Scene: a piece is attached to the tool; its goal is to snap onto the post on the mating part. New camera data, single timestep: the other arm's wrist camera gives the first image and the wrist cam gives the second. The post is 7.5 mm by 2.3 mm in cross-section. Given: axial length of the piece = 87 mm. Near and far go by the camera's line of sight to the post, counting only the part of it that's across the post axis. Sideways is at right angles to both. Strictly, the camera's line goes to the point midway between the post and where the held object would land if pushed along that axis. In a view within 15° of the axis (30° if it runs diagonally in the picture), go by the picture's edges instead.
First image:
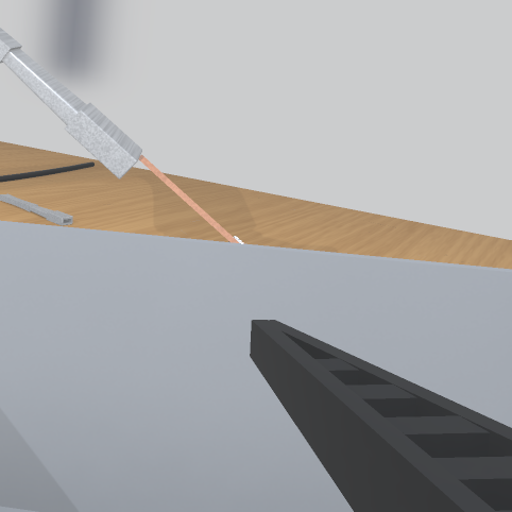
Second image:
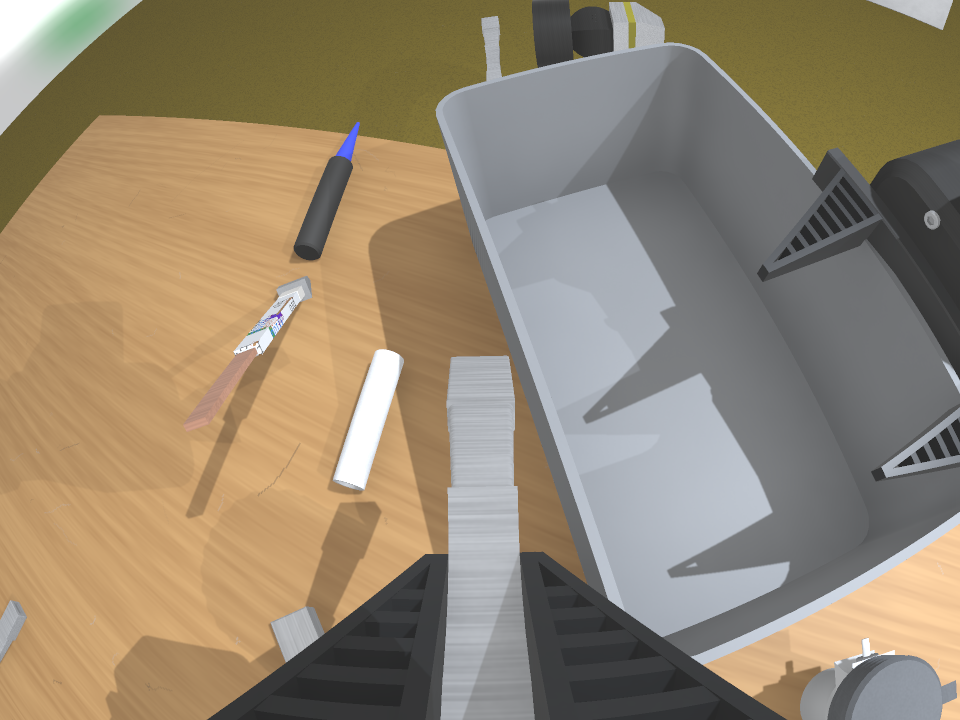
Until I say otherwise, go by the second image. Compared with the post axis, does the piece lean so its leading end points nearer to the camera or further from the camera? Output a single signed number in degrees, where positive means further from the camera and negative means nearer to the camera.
-4
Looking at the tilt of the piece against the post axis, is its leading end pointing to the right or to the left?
right
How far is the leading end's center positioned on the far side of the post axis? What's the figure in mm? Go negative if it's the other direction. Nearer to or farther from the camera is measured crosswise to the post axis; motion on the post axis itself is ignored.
-47.7
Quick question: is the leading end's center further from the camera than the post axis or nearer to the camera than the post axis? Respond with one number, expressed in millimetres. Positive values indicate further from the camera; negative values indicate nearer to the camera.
-47.7
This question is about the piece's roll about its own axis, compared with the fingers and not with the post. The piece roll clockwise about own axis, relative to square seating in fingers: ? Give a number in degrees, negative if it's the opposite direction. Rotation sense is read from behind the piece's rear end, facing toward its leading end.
0
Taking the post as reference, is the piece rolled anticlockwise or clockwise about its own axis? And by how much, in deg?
clockwise, 16 degrees
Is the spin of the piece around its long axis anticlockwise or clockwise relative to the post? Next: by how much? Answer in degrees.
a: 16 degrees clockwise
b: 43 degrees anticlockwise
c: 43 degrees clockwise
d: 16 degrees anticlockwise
a
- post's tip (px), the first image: (140, 157)
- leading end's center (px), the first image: (131, 164)
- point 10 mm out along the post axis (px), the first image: (122, 140)
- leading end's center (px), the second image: (480, 370)
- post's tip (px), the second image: (195, 424)
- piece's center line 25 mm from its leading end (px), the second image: (481, 434)
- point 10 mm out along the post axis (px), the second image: (182, 444)
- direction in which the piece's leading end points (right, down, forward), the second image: [-0.01, -0.41, 0.91]
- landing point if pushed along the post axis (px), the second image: (472, 343)
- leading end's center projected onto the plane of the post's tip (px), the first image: (177, 205)
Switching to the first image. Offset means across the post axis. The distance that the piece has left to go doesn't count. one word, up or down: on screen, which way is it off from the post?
down
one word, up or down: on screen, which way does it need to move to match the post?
up
